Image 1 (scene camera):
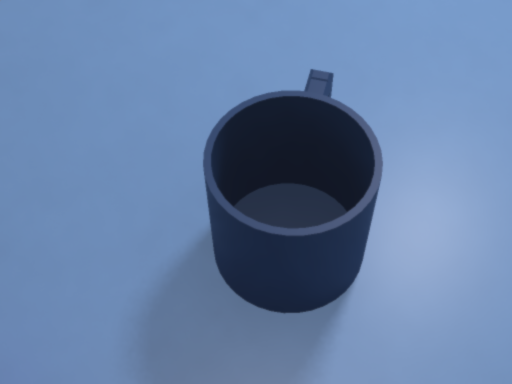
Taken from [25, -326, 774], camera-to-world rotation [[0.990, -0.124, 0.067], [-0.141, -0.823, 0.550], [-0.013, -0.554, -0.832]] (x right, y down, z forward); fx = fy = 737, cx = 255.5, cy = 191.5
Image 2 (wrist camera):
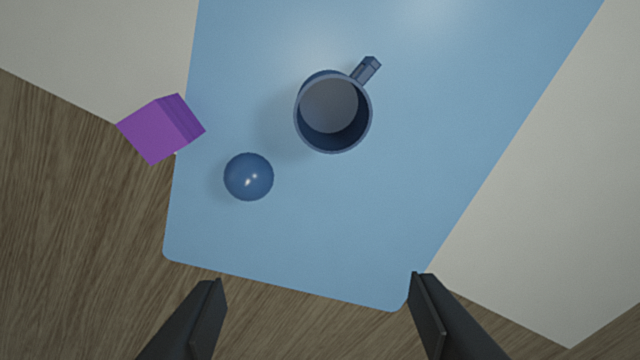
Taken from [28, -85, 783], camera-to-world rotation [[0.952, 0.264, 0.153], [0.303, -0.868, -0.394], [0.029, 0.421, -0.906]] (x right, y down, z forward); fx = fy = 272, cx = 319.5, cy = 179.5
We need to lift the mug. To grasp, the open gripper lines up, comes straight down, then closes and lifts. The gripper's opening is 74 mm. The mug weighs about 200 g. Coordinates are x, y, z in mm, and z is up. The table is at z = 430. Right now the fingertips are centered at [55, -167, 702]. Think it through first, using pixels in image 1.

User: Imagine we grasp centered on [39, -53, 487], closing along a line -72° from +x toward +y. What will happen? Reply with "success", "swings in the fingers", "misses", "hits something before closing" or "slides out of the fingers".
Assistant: Open fingertips: [188, 21] and [246, 113]
Their height above the table: 57 mm
Way in: a finger hits the mug at [254, 96].
Answer: hits something before closing
